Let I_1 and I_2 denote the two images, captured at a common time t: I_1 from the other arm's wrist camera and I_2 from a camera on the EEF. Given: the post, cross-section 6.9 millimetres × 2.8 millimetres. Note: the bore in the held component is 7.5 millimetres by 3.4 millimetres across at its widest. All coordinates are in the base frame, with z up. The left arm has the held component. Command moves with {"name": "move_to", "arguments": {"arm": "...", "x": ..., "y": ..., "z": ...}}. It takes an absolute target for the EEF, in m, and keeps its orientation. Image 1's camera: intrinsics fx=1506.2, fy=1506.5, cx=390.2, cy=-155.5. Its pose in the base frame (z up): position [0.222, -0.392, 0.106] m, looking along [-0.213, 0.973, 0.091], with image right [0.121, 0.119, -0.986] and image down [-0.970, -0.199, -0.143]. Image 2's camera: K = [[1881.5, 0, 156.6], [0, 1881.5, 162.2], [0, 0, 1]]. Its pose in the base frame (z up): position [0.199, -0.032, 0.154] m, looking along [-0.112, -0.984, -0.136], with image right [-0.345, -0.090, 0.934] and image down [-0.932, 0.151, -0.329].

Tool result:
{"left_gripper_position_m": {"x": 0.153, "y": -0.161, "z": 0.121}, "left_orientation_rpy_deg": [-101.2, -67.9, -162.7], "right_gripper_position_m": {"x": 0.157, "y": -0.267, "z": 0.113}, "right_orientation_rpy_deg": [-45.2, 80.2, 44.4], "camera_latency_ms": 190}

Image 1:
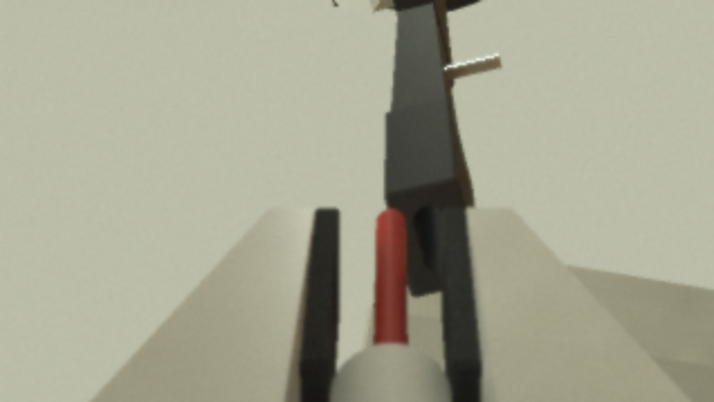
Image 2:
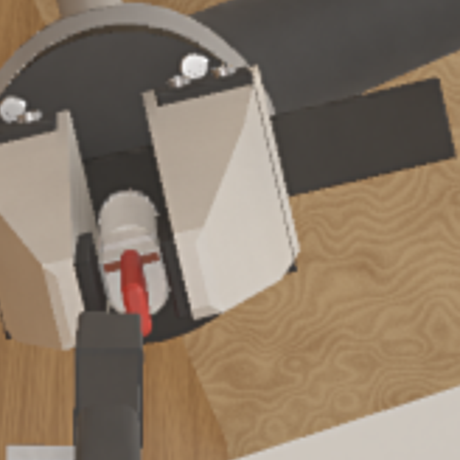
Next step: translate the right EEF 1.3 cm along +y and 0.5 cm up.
{"name": "move_to", "arguments": {"arm": "right", "x": 0.157, "y": -0.254, "z": 0.118}}
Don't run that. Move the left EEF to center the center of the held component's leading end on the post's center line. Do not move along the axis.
{"name": "move_to", "arguments": {"arm": "left", "x": 0.156, "y": -0.162, "z": 0.126}}
